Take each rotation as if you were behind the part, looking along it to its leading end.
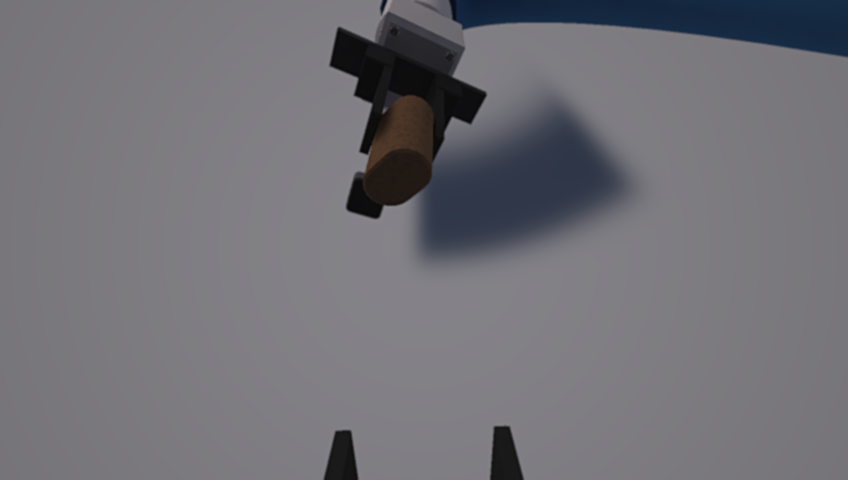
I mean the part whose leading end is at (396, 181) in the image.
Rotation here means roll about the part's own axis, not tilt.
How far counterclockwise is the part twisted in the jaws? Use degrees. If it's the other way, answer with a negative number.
23
